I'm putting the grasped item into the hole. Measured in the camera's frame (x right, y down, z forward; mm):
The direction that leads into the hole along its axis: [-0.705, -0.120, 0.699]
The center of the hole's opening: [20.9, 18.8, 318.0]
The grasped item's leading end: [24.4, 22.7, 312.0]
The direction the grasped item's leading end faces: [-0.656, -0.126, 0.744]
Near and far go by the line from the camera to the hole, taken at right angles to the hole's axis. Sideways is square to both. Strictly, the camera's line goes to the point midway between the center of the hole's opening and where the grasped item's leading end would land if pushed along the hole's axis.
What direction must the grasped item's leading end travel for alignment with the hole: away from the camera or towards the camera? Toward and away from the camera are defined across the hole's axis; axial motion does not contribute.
away
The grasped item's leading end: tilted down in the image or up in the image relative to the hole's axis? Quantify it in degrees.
up, 1°
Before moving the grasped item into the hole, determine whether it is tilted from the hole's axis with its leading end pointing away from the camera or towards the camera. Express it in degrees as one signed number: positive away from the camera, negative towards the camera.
4
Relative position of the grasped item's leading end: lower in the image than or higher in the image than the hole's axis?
lower
